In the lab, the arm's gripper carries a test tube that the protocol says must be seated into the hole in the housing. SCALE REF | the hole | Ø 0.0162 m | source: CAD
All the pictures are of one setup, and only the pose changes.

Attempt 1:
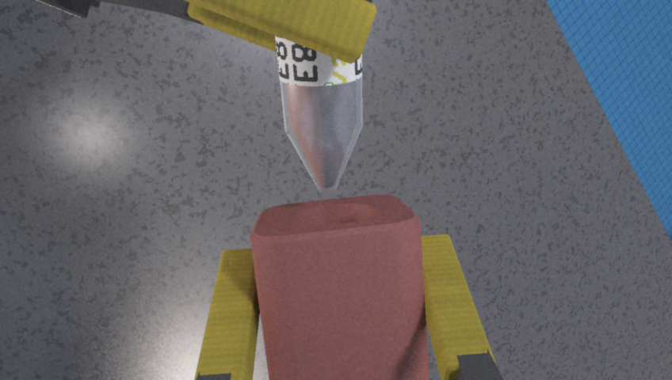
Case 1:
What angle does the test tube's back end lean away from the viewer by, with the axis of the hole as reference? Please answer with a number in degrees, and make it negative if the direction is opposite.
-17

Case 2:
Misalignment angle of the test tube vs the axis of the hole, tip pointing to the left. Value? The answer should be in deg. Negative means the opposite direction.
2
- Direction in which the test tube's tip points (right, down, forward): [0.03, 0.89, 0.46]
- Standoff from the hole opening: 4.5 mm

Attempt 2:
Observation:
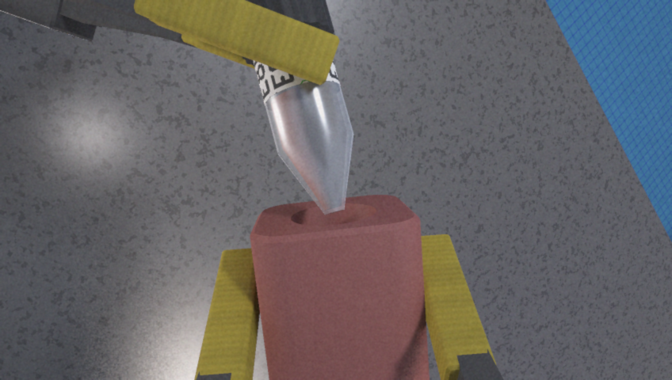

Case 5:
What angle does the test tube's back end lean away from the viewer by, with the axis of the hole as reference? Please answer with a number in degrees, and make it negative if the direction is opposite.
16

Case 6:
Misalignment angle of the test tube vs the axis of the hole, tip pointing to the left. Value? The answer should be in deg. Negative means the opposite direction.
-10
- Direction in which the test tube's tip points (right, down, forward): [0.27, 0.96, -0.09]
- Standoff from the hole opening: 1.5 mm

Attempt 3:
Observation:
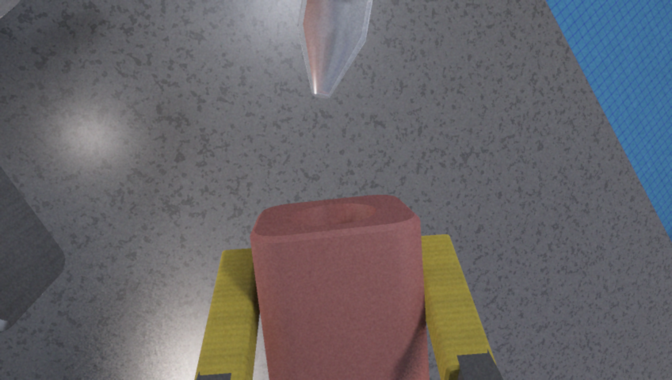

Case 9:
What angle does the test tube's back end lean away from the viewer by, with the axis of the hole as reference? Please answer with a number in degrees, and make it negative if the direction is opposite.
10

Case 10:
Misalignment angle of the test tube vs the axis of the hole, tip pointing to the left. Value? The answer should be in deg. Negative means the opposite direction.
15
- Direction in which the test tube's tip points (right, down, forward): [-0.17, 0.99, 0.00]
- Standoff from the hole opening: 22.1 mm

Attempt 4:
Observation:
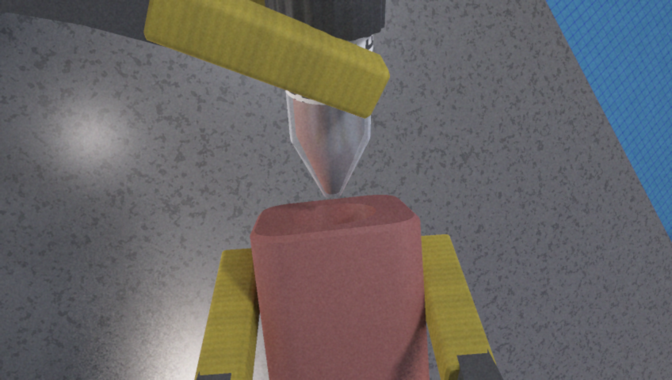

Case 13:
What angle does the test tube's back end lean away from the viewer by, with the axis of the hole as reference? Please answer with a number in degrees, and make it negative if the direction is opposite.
-25

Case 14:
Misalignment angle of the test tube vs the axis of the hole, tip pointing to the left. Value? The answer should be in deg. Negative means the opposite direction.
3
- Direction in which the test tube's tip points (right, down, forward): [0.01, 0.81, 0.58]
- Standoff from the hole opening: 3.6 mm

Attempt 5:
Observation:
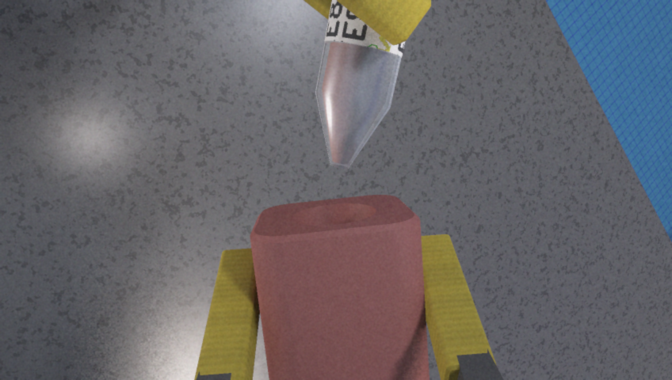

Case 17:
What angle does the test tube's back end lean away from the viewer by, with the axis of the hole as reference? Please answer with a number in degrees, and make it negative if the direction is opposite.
-2

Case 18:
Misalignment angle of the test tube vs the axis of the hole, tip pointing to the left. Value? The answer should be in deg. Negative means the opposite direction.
17
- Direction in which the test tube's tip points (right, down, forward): [-0.20, 0.96, 0.21]
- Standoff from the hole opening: 8.6 mm

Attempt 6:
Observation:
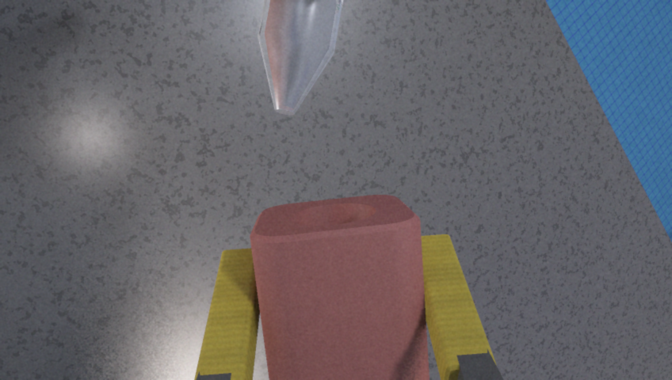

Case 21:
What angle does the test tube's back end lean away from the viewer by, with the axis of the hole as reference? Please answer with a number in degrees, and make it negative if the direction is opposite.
14

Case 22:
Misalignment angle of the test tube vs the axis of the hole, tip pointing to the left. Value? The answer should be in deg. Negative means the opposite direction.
15
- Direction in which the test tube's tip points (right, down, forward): [-0.16, 0.98, -0.08]
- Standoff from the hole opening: 19.6 mm

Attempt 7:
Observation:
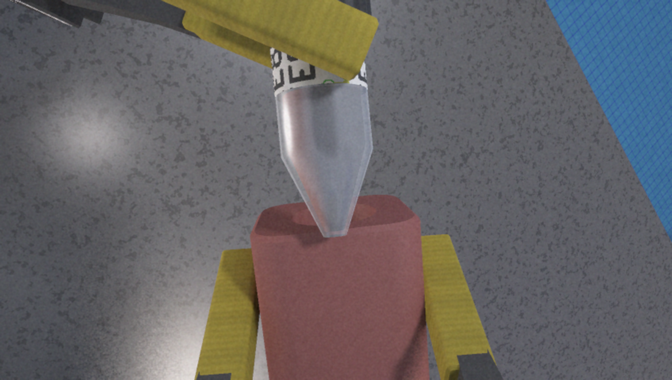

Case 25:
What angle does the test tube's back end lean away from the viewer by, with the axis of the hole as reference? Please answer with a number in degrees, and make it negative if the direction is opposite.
10

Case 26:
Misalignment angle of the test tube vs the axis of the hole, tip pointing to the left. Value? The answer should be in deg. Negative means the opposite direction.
0
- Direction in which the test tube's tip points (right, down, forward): [0.10, 1.00, 0.00]
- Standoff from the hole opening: 0.5 mm

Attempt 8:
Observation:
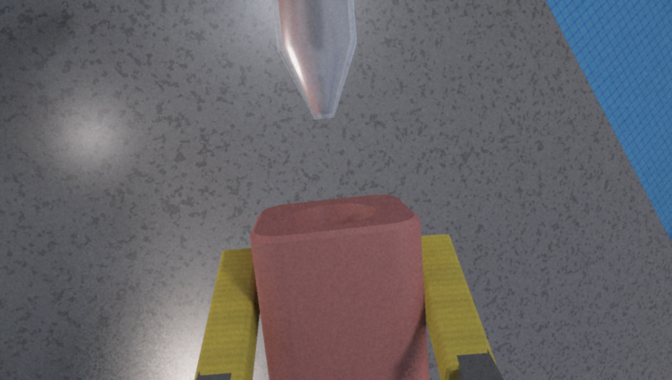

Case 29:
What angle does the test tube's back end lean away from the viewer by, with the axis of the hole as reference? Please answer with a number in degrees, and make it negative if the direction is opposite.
0

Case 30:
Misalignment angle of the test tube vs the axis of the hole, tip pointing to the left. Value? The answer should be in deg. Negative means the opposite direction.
0
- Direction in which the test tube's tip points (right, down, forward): [0.09, 0.98, 0.19]
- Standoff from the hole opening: 17.8 mm
